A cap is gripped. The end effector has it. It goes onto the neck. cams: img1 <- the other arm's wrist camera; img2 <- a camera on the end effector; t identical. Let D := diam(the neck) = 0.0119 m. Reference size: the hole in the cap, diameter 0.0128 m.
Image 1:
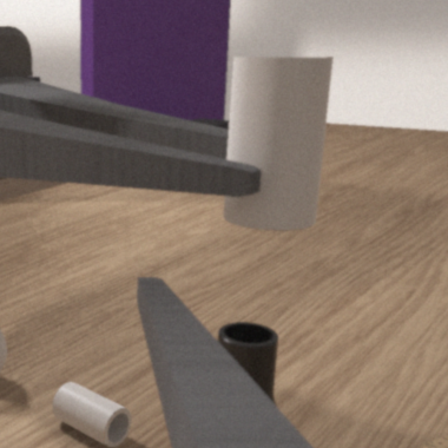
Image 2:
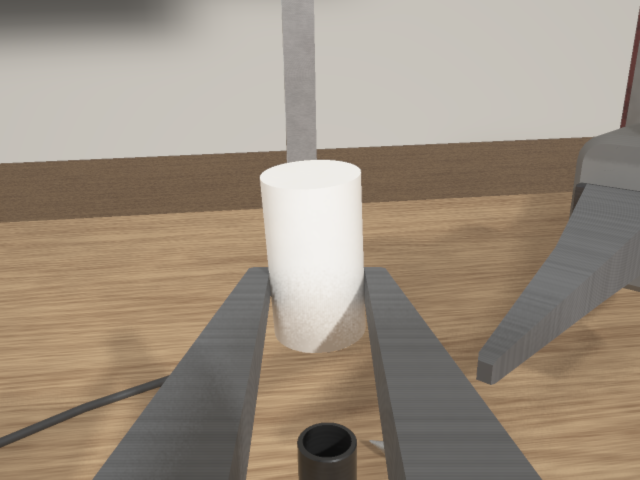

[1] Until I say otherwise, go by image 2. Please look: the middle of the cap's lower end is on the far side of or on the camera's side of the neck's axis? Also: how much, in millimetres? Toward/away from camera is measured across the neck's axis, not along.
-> Far side, 2.0 mm

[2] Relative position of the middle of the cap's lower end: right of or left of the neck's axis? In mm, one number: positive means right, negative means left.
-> -1.0

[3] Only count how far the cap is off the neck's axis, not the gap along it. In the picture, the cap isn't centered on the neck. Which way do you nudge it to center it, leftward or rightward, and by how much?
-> Rightward, 1.0 mm

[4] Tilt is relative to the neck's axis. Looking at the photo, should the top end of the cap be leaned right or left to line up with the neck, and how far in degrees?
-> Right, 2°

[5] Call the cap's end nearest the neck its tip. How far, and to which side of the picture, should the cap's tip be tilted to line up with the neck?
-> 2° to the left
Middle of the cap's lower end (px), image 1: (268, 220)
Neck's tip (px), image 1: (248, 333)
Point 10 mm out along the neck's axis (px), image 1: (251, 287)
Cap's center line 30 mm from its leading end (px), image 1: (282, 57)
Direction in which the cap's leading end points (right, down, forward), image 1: [0.00, 0.96, 0.28]
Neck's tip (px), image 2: (327, 440)
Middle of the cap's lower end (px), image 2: (320, 329)
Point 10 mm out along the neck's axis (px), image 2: (326, 398)
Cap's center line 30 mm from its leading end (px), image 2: (310, 174)
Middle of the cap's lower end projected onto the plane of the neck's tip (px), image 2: (321, 434)
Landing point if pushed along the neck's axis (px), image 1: (259, 334)
